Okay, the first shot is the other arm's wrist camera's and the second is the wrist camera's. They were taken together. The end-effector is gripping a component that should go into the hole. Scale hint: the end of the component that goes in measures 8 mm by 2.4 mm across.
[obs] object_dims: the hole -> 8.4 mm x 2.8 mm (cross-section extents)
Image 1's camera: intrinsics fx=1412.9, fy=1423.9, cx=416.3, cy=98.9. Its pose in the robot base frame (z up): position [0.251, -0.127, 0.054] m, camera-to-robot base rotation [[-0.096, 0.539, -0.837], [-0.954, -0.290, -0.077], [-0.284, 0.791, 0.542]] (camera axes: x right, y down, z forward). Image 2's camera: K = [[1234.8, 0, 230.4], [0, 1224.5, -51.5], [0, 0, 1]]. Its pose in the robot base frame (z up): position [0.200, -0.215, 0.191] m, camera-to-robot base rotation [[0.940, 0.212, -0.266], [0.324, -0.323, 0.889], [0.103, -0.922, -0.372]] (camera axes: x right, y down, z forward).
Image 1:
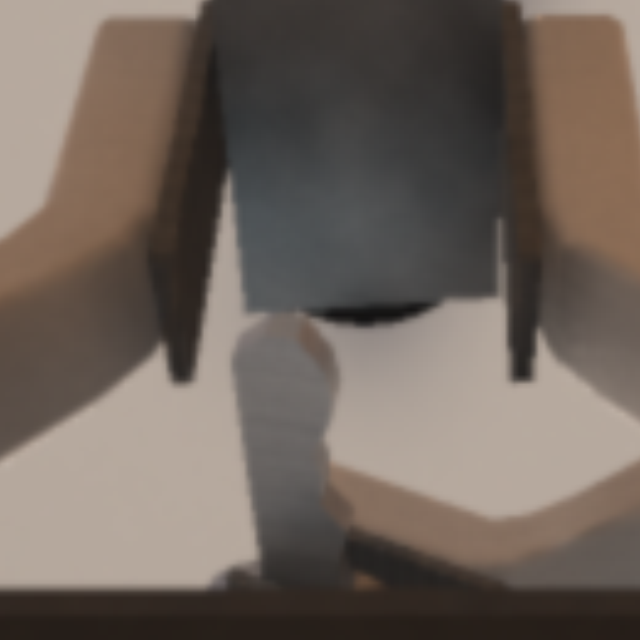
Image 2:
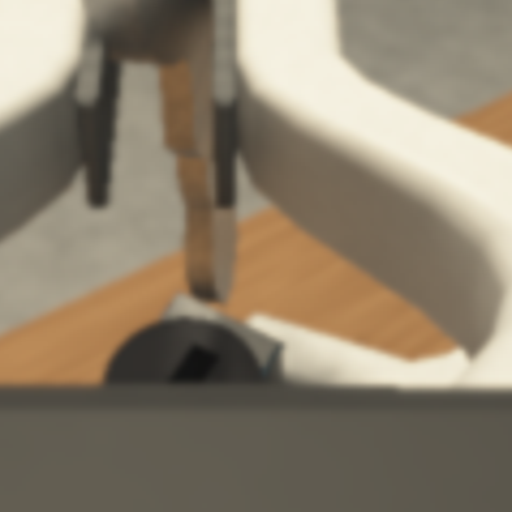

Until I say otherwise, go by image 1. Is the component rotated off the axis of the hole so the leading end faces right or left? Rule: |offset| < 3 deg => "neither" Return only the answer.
neither

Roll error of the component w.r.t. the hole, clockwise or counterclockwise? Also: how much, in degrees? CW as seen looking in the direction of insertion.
counterclockwise, 16 deg

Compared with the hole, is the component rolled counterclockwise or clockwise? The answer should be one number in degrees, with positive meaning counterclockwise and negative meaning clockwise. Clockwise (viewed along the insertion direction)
16

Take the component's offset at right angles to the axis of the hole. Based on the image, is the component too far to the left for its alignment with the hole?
Yes

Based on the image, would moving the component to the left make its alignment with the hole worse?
Yes

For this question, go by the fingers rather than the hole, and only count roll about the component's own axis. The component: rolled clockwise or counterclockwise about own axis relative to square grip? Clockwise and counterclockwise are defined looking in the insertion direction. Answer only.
clockwise

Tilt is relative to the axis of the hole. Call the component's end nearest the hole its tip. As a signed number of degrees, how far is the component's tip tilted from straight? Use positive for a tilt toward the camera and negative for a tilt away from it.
+5°

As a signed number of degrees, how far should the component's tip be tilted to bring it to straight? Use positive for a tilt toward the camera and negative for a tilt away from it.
-5°
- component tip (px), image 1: (284, 325)
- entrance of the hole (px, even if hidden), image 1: (368, 257)
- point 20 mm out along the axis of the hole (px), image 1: (378, 461)
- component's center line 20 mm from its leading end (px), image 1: (303, 500)
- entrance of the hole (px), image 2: (182, 386)
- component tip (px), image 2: (216, 291)
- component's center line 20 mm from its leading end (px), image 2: (194, 127)
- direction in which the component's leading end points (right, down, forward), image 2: [0.08, 0.80, 0.59]
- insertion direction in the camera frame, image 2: [0.00, 0.78, 0.62]
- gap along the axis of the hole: 5.8 mm
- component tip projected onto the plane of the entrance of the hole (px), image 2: (217, 331)
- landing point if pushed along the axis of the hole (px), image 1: (279, 260)

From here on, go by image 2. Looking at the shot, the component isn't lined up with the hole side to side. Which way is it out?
Right

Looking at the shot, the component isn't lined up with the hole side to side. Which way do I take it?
Left
